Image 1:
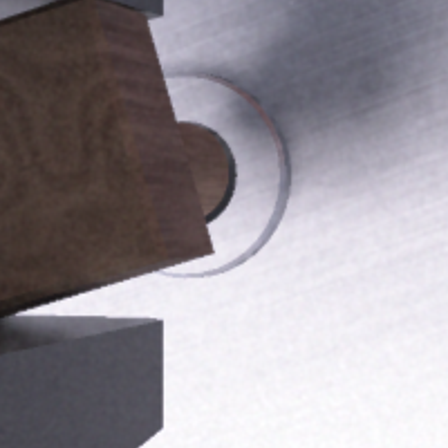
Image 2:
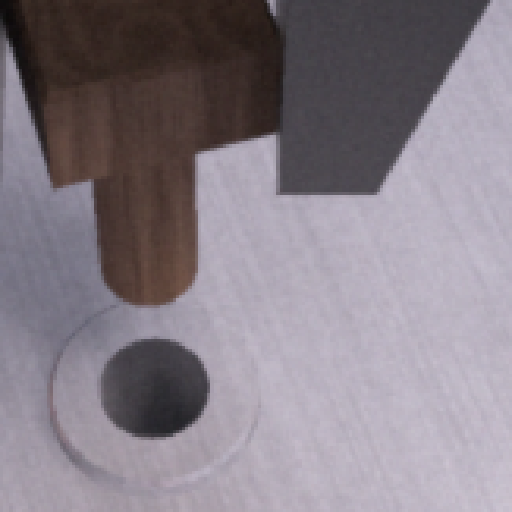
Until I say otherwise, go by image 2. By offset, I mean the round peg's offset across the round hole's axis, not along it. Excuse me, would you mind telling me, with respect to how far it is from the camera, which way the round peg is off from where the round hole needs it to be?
Too far from the camera
